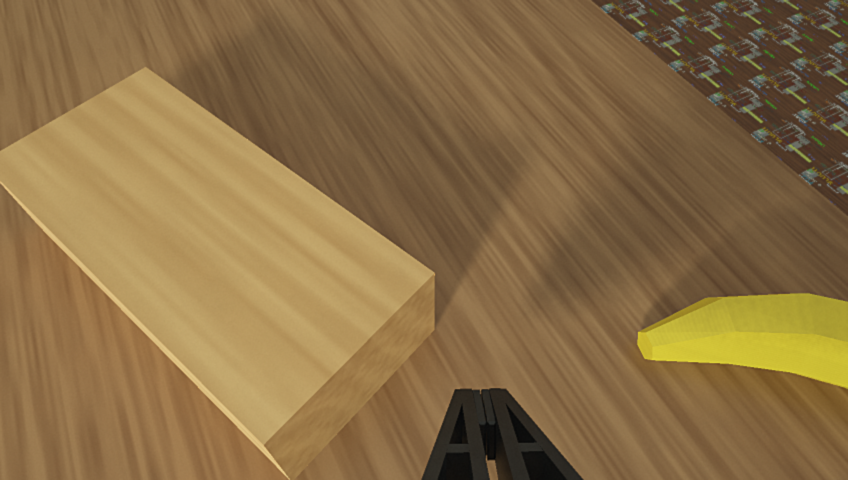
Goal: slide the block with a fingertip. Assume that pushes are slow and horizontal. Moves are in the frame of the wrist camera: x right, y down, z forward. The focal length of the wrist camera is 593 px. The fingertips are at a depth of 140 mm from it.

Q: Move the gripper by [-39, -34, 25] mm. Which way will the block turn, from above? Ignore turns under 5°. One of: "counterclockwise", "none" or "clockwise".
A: counterclockwise

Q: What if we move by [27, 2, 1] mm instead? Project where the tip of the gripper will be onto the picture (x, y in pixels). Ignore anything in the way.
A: [593, 412]
